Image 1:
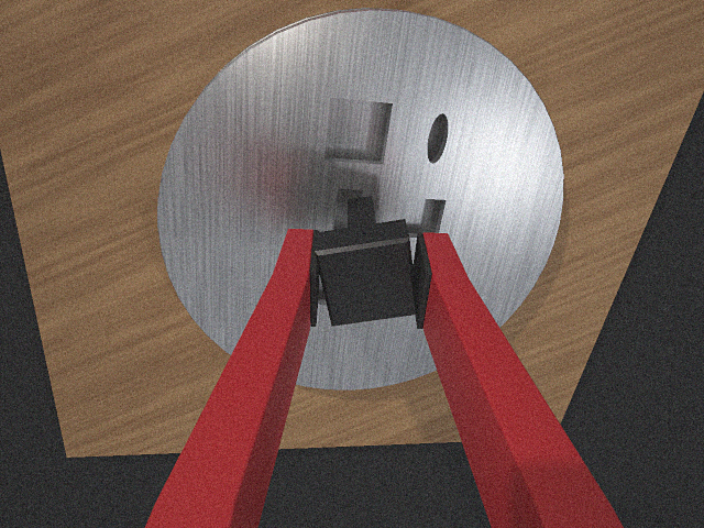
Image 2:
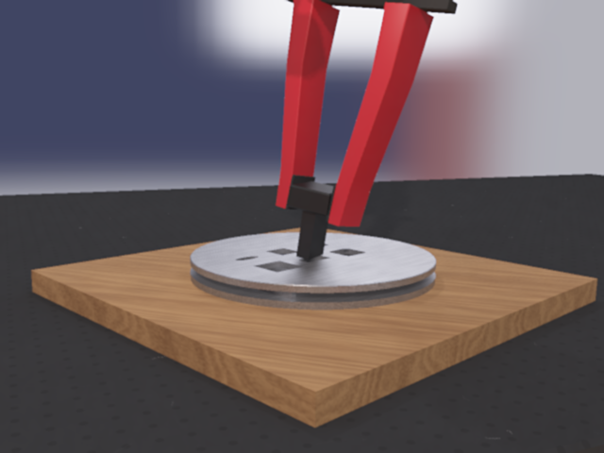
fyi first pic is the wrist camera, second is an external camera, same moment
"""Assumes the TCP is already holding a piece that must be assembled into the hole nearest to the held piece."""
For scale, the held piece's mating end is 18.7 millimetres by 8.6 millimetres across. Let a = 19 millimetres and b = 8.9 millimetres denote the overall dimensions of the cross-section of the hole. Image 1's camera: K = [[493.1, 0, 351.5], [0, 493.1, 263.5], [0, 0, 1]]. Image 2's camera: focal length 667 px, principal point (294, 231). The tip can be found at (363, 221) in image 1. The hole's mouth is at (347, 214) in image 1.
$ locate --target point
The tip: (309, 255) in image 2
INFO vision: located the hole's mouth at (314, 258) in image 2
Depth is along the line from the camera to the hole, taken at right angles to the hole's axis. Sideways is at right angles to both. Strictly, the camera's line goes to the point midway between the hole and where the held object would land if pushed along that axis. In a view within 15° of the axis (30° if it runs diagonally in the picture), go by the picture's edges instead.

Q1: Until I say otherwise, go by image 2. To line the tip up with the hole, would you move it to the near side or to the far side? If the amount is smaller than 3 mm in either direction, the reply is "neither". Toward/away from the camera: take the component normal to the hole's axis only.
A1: near side
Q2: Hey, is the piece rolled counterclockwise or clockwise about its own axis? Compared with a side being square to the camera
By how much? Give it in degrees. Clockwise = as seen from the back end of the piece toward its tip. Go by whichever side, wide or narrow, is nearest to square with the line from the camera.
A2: clockwise, 26 deg
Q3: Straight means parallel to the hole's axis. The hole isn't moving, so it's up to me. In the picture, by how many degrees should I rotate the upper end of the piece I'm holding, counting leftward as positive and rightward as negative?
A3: 7°
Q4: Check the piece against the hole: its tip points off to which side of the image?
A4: Left
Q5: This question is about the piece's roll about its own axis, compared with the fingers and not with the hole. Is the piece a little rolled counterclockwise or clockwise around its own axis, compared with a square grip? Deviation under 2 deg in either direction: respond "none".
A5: counterclockwise
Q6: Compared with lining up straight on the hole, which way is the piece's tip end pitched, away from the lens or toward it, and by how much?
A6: Away from the lens, 4°
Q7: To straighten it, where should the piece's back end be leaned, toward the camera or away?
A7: It should be leaned away from the camera.
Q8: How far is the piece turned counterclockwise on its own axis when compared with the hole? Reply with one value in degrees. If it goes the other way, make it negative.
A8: +16
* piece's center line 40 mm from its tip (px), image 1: (368, 282)
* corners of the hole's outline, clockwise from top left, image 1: (338, 188), (363, 190), (356, 239), (332, 238)
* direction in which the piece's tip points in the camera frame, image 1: [-0.01, -0.51, 0.86]
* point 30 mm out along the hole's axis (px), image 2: (315, 208)
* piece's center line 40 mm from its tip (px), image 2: (319, 190)
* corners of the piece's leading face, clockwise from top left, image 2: (295, 256), (311, 251), (323, 254), (308, 260)
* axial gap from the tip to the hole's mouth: 1 mm
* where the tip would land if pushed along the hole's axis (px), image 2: (309, 256)
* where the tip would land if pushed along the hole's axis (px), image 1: (363, 220)
